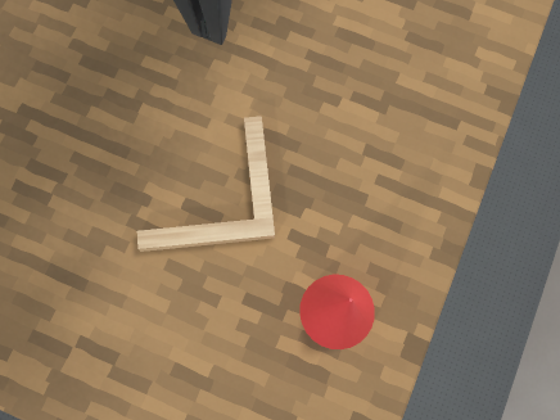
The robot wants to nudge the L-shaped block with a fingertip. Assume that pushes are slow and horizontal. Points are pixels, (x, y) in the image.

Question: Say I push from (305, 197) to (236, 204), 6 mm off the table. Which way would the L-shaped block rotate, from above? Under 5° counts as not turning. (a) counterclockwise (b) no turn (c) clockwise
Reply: b
